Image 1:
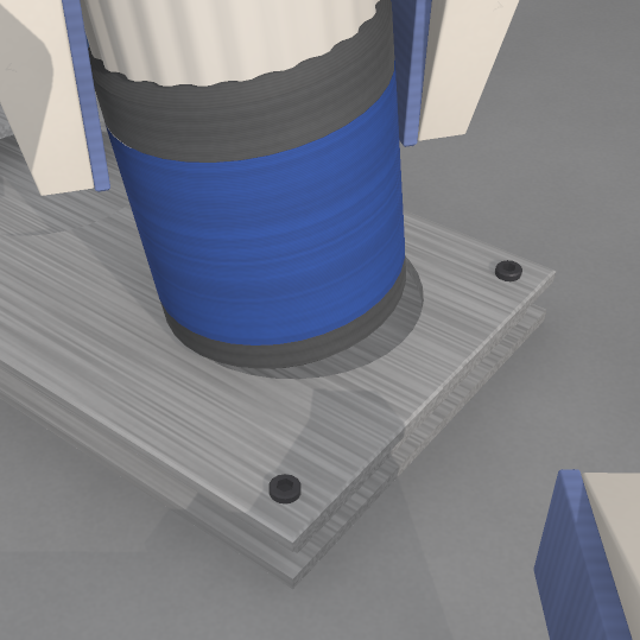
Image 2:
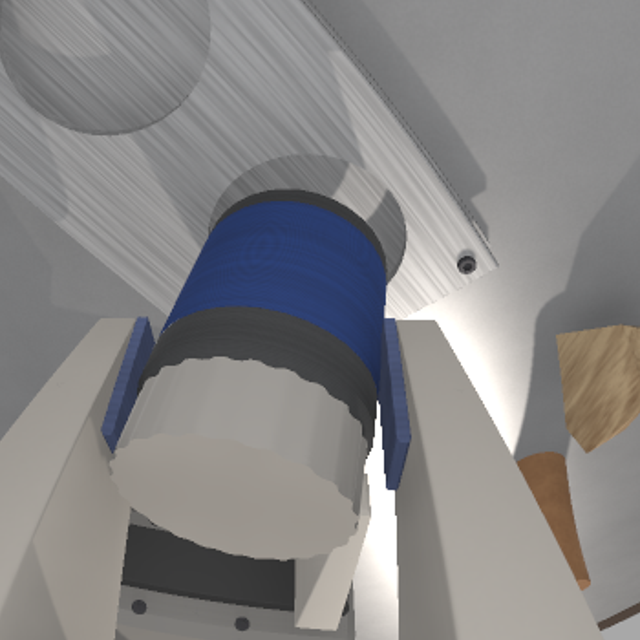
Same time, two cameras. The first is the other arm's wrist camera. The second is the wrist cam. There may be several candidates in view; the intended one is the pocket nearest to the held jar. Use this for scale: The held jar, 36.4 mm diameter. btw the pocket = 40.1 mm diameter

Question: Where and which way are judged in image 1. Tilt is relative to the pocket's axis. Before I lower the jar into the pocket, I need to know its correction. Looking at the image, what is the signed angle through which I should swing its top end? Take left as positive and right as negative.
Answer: -7.5°
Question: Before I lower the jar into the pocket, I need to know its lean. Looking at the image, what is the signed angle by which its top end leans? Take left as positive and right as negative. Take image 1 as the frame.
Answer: 7.5°
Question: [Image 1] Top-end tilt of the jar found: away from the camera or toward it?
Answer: The top end is tilted 1.6° toward the camera.
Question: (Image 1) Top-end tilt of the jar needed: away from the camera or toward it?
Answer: The top end needs tilting 1.6° away from the camera.
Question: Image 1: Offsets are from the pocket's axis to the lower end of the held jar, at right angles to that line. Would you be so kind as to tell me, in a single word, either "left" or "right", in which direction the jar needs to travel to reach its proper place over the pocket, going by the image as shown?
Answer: right
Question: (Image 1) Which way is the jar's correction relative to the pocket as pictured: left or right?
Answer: Right
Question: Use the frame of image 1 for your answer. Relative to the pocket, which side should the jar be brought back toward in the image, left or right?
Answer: Right
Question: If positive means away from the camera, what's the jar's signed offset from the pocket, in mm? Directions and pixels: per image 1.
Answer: -4 mm
